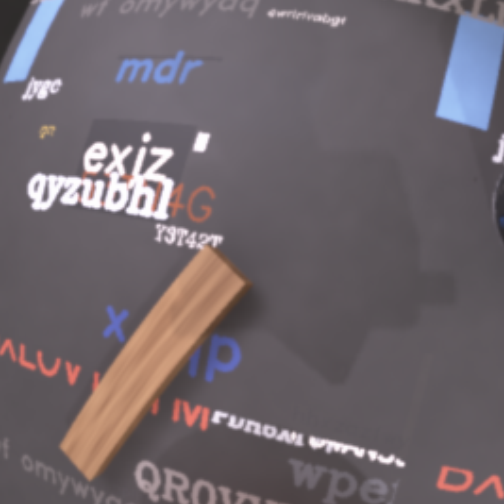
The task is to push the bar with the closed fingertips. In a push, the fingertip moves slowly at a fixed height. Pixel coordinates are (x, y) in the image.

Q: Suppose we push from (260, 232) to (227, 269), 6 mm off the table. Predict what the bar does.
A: It slides along with almost no turn.
